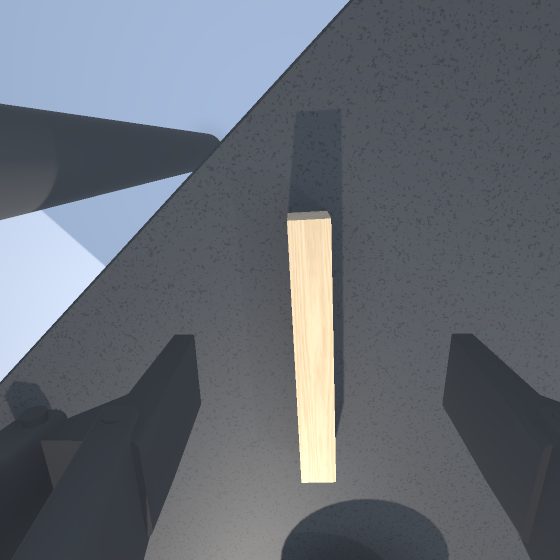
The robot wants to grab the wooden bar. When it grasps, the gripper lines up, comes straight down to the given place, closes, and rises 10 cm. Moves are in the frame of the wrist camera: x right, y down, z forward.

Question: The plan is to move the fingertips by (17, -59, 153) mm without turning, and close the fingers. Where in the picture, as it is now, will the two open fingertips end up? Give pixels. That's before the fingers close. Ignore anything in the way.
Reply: (270, 230) and (374, 229)

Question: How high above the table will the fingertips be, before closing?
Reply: 13 mm

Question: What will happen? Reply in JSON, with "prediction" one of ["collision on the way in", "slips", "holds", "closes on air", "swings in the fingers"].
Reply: {"prediction": "holds"}

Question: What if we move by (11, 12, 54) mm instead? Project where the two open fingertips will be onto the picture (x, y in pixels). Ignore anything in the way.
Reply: (250, 370) and (417, 370)

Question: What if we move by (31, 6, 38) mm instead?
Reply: (300, 363) and (486, 363)

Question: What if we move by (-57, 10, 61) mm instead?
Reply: (97, 361) and (255, 361)

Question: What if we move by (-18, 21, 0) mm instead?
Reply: (135, 444) and (383, 446)

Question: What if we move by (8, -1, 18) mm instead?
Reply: (234, 354) and (447, 354)

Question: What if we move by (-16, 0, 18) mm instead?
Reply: (160, 358) and (373, 358)
